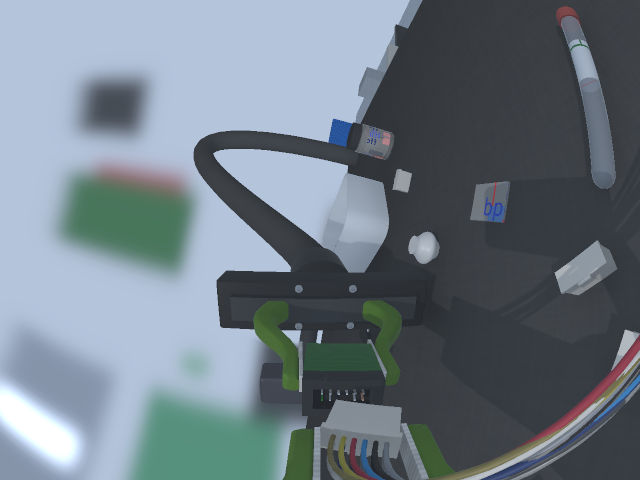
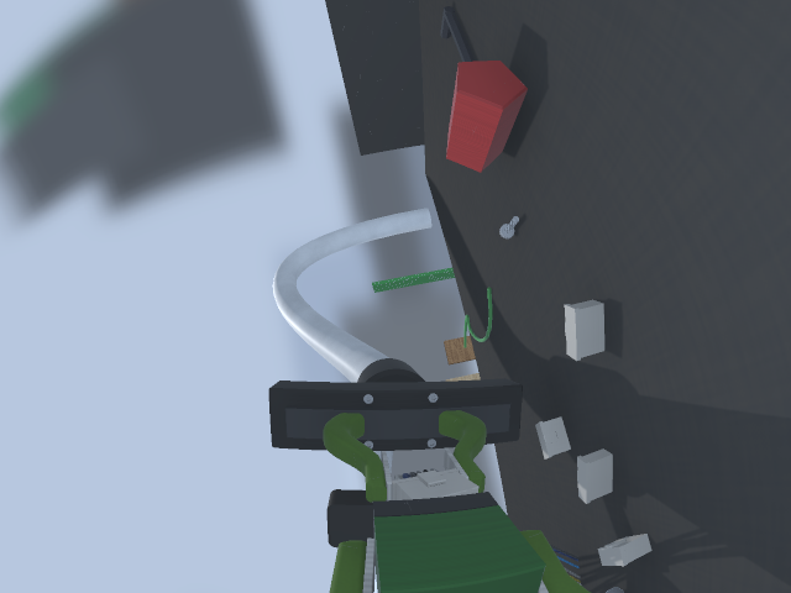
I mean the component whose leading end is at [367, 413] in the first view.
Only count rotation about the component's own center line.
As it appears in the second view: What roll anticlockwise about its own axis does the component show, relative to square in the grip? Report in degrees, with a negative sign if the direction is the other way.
0.1
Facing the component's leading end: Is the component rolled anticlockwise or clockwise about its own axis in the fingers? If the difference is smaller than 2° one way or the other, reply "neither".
neither
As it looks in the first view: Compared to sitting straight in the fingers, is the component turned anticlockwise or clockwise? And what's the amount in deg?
Clockwise, 0.1°
